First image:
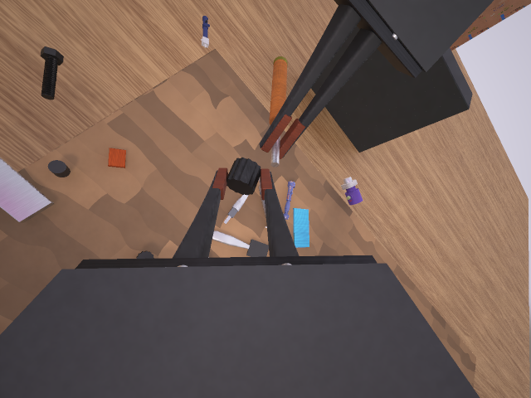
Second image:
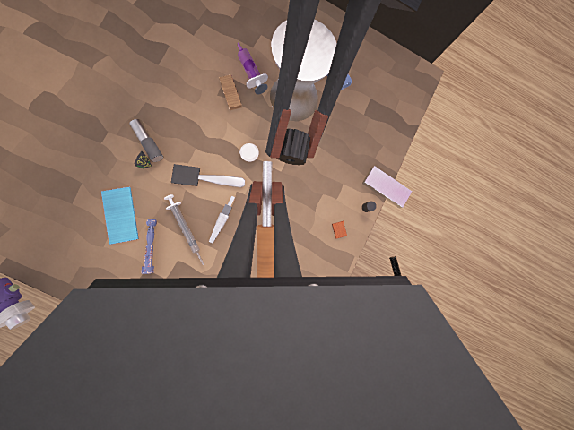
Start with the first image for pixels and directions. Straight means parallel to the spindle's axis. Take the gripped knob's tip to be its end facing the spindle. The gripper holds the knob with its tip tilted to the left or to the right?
The tip is tilted to the right.
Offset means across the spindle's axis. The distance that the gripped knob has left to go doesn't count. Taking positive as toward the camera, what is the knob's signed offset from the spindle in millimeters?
-2.0 mm
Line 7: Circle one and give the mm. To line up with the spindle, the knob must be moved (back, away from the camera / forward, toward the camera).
Forward, toward the camera, 2.0 mm
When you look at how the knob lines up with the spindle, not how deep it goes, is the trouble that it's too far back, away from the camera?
Yes
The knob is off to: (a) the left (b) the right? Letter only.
a
